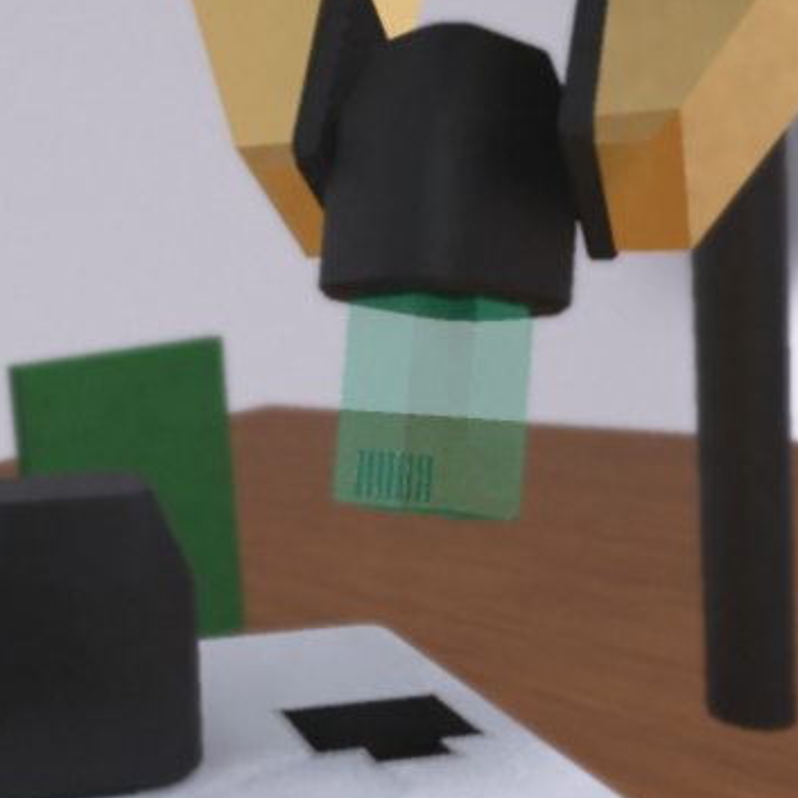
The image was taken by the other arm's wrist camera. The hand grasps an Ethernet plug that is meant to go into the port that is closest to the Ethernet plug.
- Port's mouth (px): (378,722)
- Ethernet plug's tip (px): (425,511)
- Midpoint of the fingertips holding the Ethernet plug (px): (454,208)
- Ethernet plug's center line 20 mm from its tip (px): (446,237)
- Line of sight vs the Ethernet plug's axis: 87°
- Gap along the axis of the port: 15 mm
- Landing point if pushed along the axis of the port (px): (428,706)
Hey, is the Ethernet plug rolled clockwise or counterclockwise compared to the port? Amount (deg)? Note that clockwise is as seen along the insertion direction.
Counterclockwise, 18°
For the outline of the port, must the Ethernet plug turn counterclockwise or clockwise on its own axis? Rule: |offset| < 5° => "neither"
Clockwise
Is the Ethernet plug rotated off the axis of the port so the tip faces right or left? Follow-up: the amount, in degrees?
Left, 5°
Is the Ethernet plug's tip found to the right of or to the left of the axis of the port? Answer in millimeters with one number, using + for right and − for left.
3
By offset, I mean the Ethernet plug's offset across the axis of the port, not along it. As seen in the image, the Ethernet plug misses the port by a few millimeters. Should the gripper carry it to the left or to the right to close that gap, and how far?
To the left, 3 mm
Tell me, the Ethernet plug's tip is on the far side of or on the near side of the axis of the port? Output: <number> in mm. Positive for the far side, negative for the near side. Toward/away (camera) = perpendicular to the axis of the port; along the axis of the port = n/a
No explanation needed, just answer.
4
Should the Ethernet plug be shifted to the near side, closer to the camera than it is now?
Yes
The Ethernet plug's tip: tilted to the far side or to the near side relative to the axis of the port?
Near side
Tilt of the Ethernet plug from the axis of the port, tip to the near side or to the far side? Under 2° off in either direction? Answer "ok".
Near side
